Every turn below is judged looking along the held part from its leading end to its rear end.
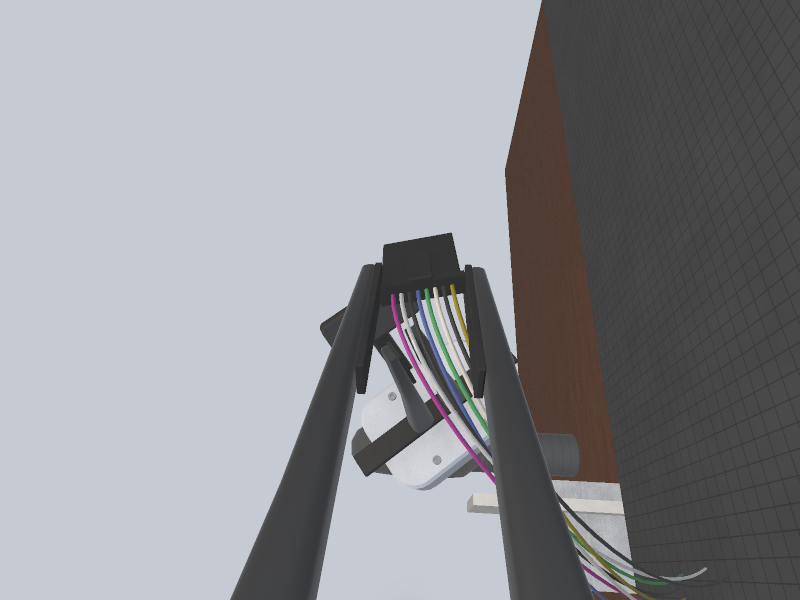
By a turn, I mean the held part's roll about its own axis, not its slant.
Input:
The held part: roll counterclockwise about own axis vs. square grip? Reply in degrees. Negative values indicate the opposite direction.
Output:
-11
